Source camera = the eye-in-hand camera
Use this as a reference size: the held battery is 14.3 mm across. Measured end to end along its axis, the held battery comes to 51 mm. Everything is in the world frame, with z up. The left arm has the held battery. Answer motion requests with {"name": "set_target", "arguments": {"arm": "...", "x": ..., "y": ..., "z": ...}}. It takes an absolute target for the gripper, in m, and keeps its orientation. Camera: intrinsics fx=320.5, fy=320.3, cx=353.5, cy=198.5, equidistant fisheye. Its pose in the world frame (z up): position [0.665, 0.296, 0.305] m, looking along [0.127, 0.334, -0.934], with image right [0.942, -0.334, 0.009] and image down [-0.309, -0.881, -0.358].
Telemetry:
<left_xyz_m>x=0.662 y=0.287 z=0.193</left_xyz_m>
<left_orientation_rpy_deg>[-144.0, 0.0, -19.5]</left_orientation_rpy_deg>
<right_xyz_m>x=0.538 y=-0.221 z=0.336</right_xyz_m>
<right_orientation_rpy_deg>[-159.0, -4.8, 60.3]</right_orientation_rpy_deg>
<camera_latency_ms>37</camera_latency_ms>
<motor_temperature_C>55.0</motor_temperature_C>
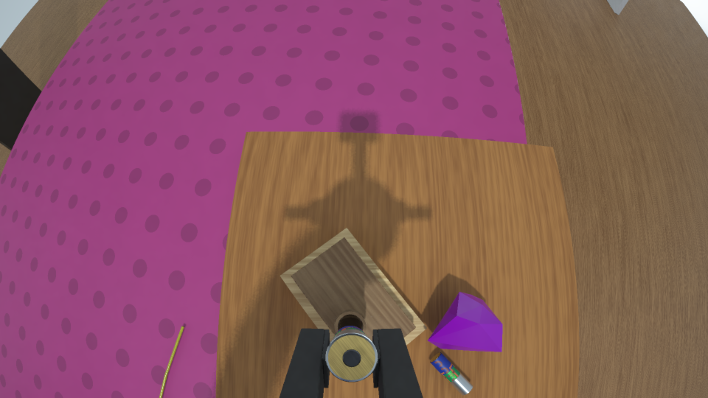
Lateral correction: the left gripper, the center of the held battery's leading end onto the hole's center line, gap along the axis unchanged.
{"name": "set_target", "arguments": {"arm": "left", "x": 0.663, "y": 0.291, "z": 0.193}}
